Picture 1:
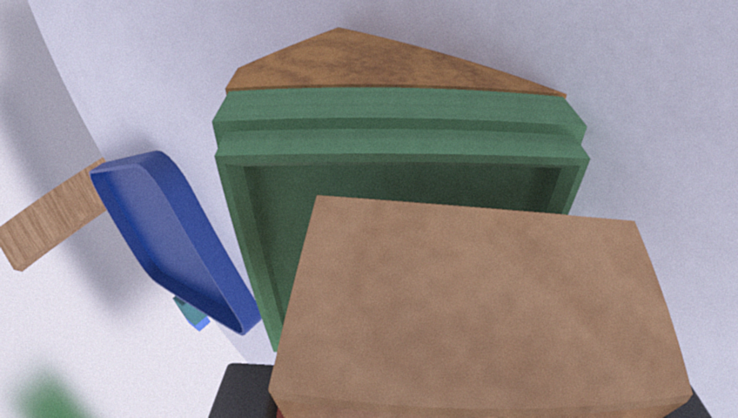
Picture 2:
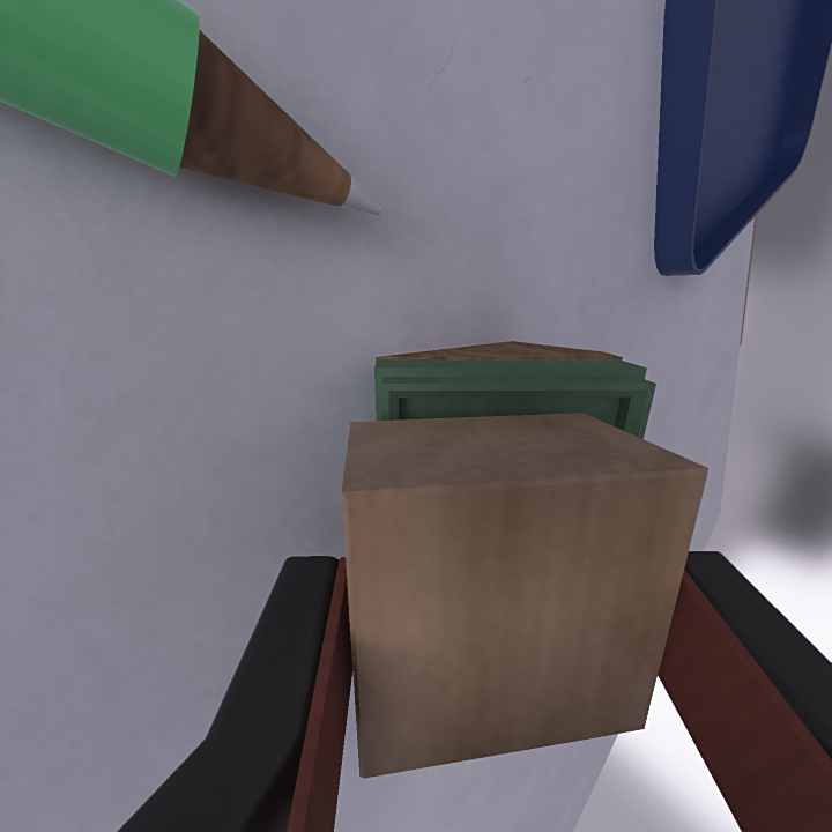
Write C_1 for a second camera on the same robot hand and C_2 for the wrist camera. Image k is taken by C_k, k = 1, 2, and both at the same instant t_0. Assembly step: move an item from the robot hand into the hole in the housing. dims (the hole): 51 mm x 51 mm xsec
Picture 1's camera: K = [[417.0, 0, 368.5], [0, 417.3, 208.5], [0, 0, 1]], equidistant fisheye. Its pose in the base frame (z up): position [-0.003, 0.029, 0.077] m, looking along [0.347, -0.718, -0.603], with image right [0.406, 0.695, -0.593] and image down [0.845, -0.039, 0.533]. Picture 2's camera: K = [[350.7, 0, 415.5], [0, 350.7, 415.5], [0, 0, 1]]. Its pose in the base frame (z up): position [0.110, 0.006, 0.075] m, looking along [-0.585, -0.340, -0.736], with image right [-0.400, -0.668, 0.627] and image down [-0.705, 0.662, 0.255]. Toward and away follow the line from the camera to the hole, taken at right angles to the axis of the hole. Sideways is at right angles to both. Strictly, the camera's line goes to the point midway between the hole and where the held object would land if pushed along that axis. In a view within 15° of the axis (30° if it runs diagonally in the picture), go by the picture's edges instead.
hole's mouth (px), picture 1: [399, 280]
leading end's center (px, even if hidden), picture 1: [459, 299]
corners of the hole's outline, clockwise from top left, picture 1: [240, 174], [566, 175], [494, 341], [285, 345]
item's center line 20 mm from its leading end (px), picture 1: [461, 403]
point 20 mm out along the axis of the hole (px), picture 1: [407, 376]
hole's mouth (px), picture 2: [507, 503]
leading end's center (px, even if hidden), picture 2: [466, 520]
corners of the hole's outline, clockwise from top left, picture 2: [398, 399], [636, 399], [596, 587], [400, 590]
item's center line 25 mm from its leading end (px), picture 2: [511, 611]
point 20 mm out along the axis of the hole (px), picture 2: [537, 565]
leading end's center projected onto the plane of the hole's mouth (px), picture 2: [463, 507]
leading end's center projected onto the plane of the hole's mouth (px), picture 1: [454, 276]

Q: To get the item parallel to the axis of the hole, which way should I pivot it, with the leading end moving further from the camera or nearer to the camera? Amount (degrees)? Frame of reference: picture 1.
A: further, 1.6°

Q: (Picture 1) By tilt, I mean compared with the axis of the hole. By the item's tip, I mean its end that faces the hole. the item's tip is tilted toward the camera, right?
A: yes

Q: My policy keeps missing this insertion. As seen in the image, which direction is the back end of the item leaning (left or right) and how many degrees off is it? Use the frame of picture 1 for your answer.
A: Left, 7.2 degrees

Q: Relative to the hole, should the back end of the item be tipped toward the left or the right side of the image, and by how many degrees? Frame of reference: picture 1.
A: Toward the right side, 7.2 degrees

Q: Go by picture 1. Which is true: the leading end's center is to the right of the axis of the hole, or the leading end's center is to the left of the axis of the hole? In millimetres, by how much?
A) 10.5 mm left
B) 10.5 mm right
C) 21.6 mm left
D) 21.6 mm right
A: B

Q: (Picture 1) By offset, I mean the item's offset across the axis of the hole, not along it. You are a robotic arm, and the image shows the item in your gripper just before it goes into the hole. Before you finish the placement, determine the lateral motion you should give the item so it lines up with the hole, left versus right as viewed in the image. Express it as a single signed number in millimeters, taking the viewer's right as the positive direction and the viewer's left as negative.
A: -10.5 mm

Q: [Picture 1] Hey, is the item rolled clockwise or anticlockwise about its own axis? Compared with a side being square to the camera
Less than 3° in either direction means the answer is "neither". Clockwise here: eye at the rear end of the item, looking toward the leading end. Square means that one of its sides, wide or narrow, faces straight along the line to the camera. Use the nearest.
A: clockwise
